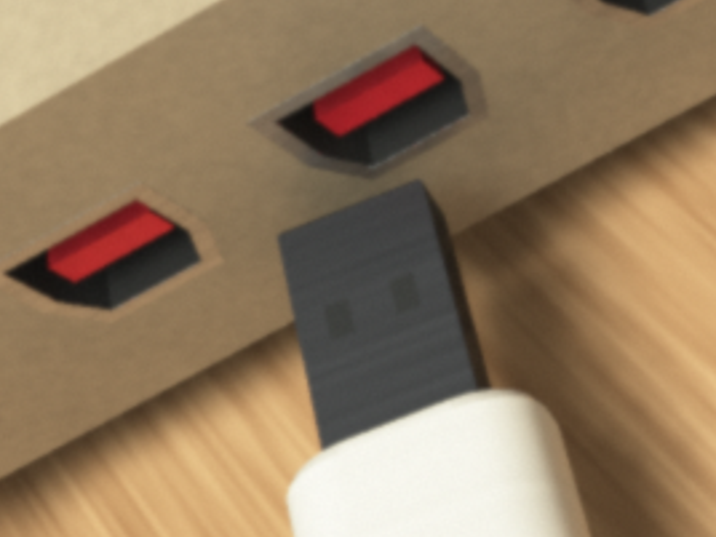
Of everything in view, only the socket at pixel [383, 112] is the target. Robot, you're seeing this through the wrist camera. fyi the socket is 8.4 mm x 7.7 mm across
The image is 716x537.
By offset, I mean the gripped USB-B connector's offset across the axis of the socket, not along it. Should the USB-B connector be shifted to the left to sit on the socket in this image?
No
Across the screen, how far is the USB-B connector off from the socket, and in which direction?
2 mm to the left
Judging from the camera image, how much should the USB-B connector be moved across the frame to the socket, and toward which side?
2 mm toward the right
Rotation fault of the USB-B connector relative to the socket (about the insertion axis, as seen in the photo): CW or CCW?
CW
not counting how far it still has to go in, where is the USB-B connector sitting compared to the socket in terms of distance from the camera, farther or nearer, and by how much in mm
farther, 8 mm
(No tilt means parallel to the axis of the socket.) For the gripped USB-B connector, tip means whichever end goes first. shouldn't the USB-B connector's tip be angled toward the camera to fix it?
no
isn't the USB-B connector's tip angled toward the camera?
yes
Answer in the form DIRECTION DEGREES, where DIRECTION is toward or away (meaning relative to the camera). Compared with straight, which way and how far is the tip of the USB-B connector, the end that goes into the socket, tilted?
toward 2
